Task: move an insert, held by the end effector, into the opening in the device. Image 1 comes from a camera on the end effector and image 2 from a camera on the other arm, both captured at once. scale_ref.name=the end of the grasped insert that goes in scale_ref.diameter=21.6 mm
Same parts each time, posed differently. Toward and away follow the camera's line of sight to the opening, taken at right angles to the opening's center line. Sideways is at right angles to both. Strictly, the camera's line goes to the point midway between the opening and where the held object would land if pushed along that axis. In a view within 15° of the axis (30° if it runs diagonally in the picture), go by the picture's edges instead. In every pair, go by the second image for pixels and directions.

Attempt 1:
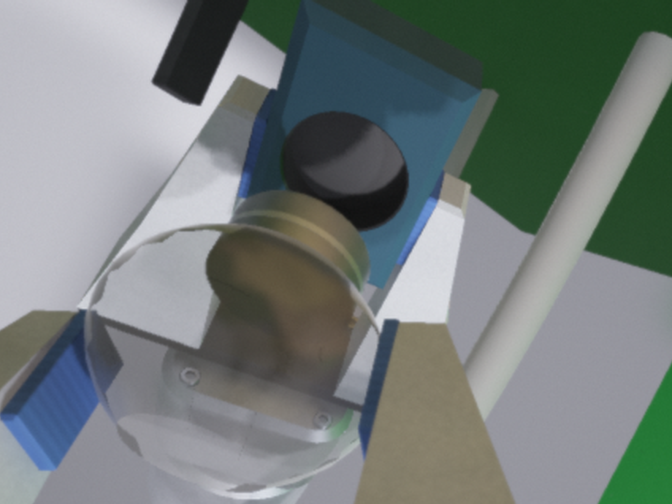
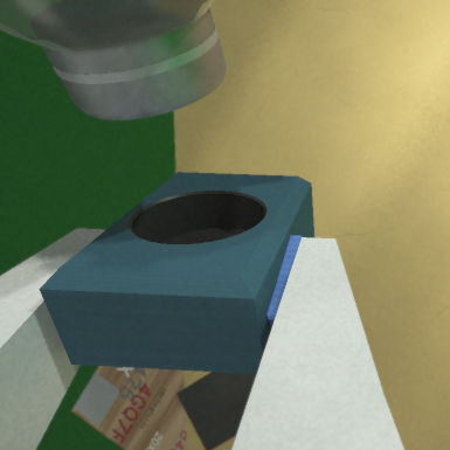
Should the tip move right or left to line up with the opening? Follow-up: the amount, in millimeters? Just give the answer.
2.8 mm right
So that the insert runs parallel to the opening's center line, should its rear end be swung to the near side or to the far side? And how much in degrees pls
11° to the far side
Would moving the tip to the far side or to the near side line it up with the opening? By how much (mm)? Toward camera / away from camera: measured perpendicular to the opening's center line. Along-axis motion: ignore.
0.9 mm to the far side
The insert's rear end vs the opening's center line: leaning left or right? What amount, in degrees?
11° left

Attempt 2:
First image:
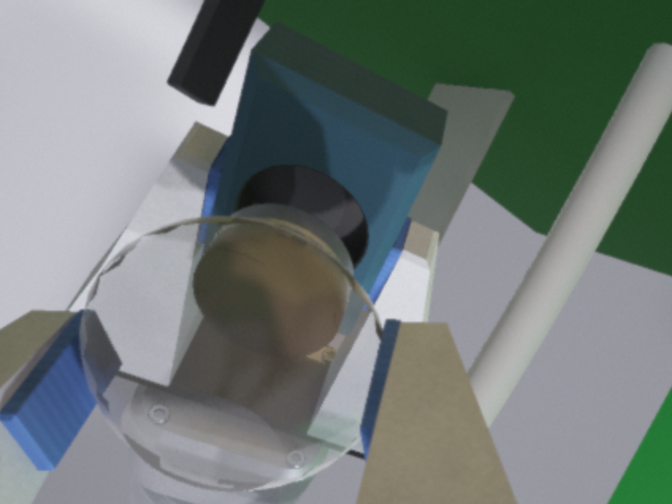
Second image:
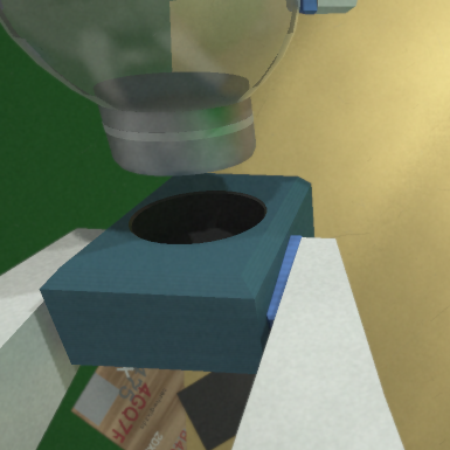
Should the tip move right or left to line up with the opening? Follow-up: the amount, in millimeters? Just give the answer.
0.0 mm
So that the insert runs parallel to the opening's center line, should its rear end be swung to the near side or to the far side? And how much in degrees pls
0°
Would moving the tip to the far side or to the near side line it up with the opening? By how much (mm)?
0.0 mm
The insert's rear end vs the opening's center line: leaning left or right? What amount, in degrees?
0°

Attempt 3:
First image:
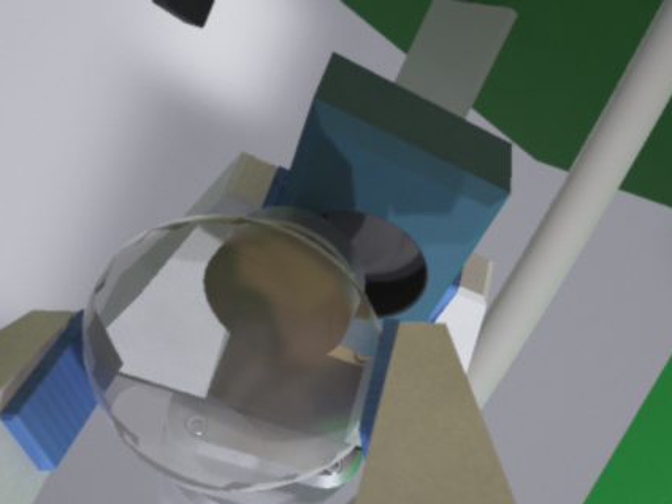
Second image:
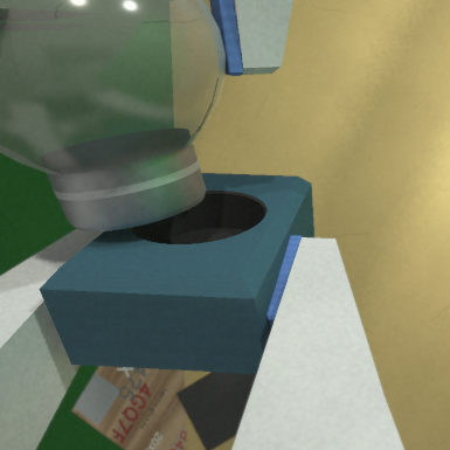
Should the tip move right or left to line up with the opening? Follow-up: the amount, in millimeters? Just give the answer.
8.7 mm right
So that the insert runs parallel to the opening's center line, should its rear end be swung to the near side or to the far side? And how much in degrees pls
7° to the near side
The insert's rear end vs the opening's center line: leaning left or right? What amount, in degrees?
5° left

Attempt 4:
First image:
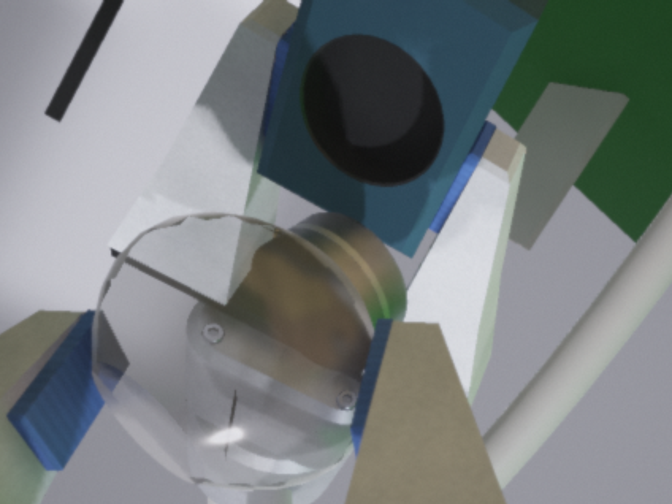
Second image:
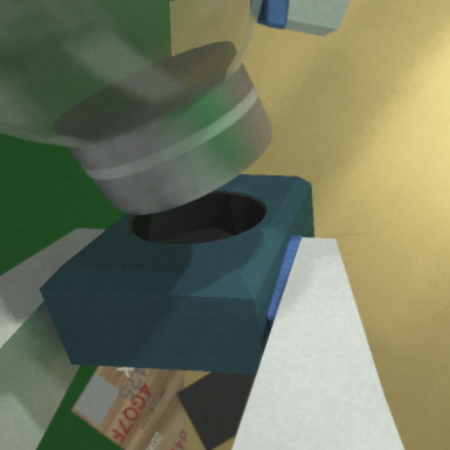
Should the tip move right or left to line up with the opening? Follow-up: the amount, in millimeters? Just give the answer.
0.8 mm left
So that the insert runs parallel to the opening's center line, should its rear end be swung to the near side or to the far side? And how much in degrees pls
1° to the far side
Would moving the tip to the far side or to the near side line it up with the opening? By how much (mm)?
18.8 mm to the far side
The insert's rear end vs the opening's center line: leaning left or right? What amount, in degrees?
21° left
